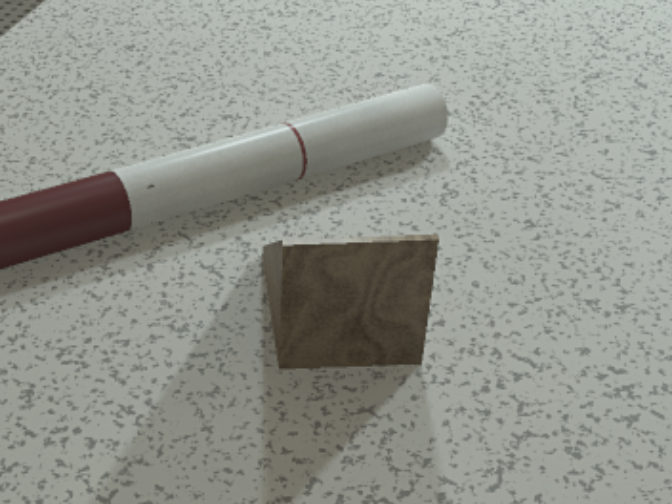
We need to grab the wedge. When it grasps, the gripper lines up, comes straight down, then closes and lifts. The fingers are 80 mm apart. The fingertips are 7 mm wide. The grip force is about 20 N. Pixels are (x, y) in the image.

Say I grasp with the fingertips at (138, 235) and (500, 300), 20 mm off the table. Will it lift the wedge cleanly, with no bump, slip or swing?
Yes
